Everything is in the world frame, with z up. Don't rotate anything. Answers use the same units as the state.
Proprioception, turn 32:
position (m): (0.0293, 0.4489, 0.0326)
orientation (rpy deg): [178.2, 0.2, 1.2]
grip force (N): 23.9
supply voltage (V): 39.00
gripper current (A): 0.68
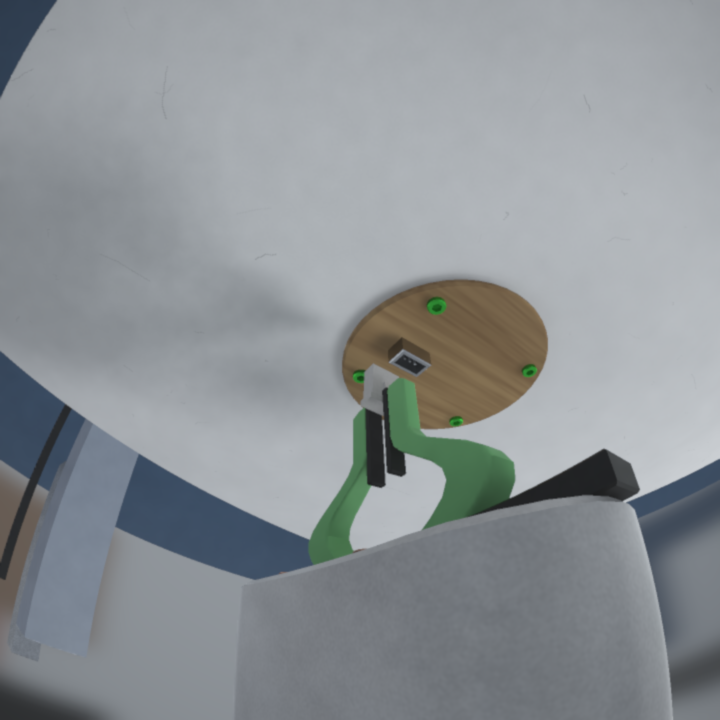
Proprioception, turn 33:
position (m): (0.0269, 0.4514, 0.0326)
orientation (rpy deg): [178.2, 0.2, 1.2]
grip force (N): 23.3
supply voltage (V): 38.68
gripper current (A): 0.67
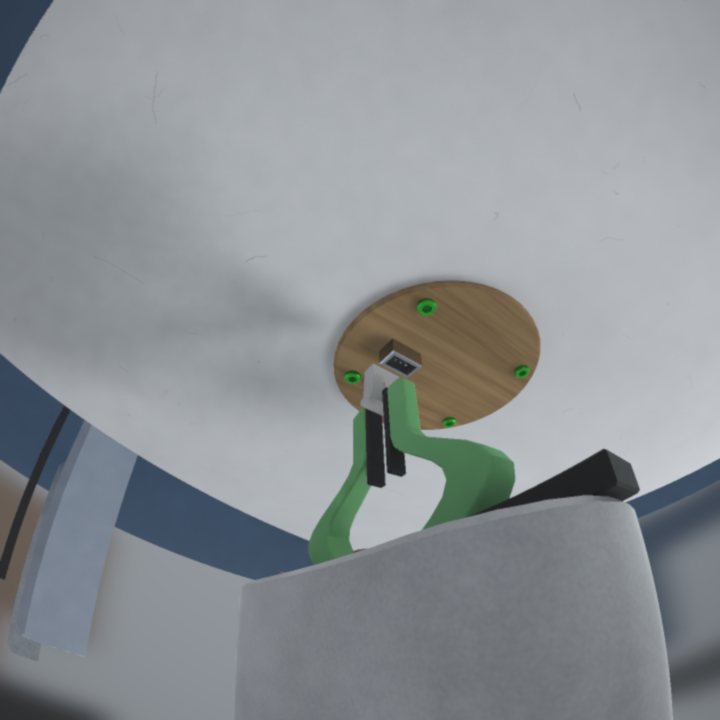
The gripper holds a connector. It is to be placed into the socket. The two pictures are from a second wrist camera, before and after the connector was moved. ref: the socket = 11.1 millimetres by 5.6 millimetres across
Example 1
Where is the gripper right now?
(0.0269, 0.4514, 0.0326)
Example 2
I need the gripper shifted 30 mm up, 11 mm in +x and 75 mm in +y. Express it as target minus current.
(0.0110, 0.0750, 0.0300)
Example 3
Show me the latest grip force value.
23.3 N
